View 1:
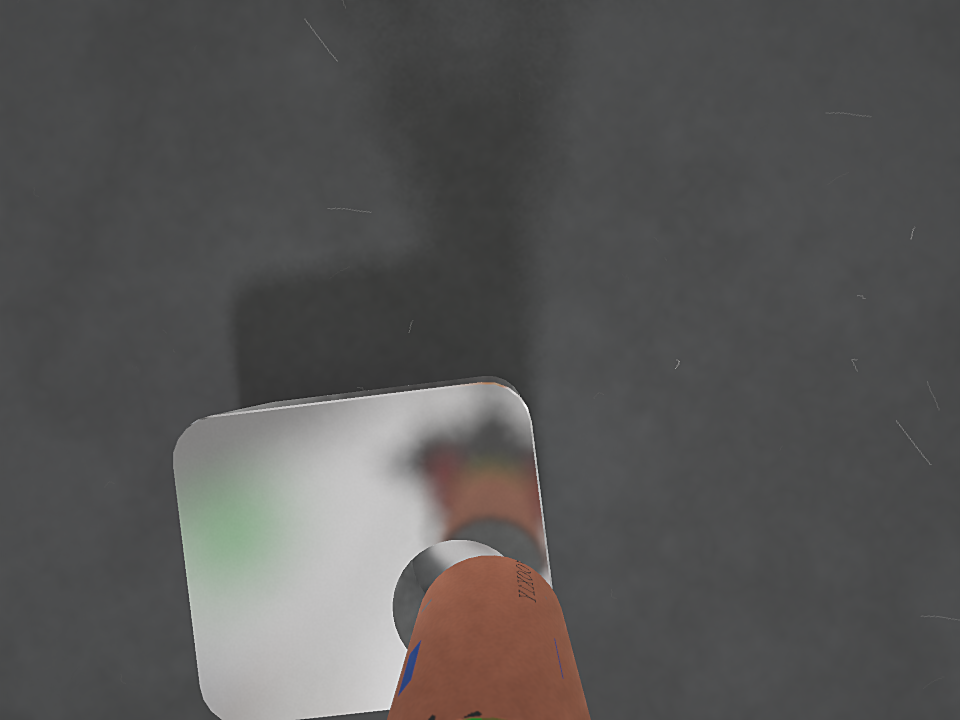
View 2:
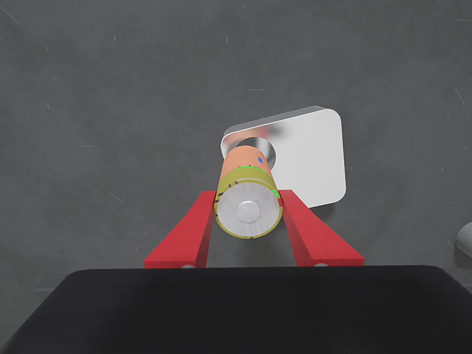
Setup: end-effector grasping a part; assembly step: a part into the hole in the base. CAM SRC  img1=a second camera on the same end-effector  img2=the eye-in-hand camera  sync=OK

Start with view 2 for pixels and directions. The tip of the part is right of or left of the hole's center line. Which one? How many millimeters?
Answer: left, 7.8 mm
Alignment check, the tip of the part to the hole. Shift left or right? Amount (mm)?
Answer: right, 7.8 mm
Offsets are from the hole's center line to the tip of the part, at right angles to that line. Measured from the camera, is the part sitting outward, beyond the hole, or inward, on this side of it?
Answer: Outward
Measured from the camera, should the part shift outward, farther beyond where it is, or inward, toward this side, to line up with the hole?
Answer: Inward
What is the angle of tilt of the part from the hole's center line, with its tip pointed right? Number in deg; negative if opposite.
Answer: 0
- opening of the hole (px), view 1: [460, 607]
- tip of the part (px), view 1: [490, 628]
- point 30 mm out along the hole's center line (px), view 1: [447, 703]
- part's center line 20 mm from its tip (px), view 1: [489, 698]
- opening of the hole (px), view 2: [254, 158]
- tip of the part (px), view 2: [245, 167]
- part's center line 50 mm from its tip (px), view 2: [247, 199]
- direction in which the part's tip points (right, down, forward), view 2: [0.00, -0.37, 0.93]
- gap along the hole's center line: 11.6 mm
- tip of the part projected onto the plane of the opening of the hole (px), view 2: [244, 162]
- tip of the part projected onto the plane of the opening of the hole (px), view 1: [490, 599]
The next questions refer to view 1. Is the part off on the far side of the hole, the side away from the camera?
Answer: No
